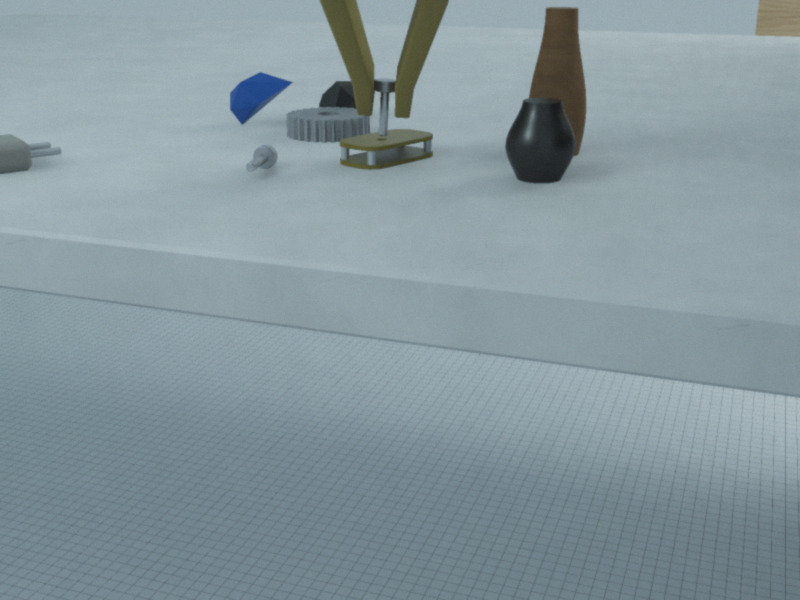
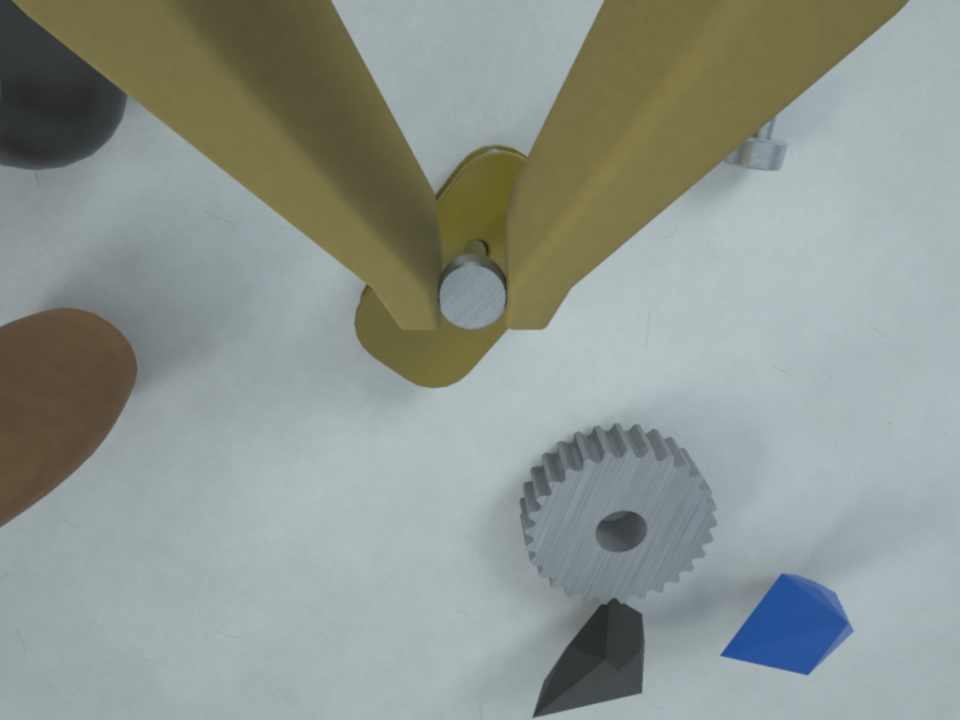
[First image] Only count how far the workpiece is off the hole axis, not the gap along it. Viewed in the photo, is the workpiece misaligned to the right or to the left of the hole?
Right
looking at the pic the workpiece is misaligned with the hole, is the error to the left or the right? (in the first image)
to the right
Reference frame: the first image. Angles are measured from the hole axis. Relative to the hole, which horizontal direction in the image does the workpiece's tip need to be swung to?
Right
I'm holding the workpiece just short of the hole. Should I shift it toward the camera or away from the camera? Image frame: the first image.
I should shift it away from the camera.
